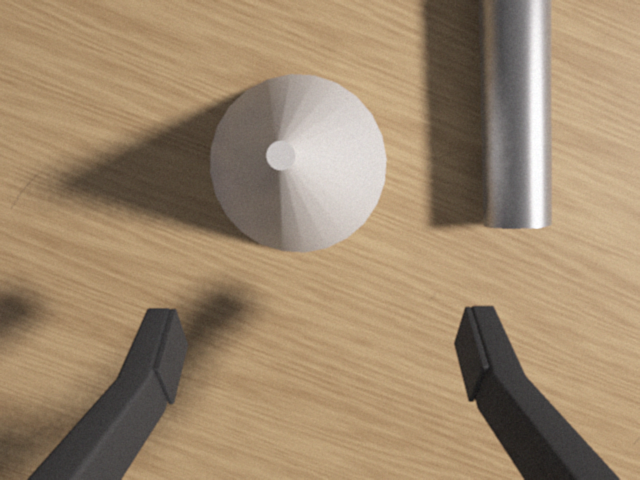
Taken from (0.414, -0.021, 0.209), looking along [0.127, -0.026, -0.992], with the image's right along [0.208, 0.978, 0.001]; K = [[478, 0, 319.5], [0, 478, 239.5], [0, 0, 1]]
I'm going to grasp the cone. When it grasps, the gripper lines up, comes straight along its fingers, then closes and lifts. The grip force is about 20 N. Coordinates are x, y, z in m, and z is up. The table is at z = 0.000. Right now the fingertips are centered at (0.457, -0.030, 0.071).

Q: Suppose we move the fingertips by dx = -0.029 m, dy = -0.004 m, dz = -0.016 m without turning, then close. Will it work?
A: No.

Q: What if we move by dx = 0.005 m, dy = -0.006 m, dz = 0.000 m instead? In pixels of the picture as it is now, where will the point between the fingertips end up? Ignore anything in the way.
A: (305, 346)

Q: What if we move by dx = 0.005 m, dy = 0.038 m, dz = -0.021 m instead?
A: (432, 298)

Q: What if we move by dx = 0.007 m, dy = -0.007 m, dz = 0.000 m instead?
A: (301, 354)

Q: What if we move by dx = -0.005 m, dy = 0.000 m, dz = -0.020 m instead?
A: (317, 293)
